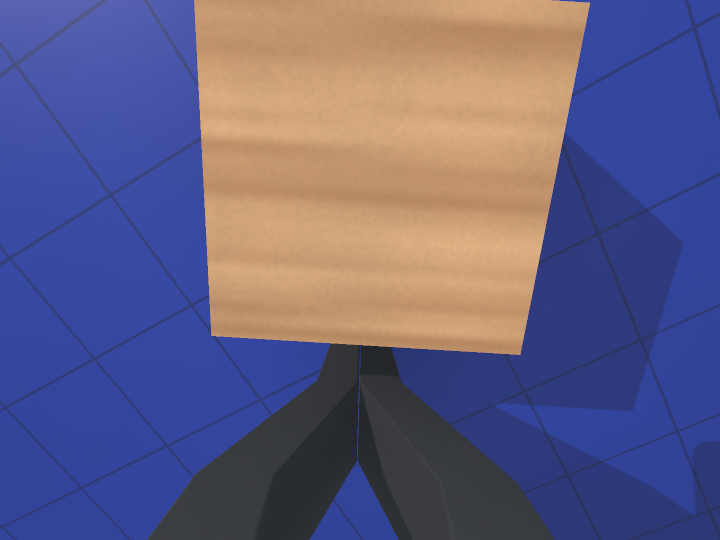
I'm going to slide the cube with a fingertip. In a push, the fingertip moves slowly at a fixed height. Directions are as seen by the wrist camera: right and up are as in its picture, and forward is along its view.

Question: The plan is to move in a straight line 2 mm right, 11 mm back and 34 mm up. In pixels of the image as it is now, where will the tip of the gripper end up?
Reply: [368, 239]

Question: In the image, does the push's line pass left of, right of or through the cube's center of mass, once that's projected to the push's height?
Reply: Through it

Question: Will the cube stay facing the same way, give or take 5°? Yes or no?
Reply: Yes

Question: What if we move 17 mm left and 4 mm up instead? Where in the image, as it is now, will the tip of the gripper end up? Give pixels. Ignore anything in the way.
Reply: [294, 355]

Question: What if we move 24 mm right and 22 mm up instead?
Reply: [448, 287]

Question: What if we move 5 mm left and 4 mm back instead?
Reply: [340, 374]
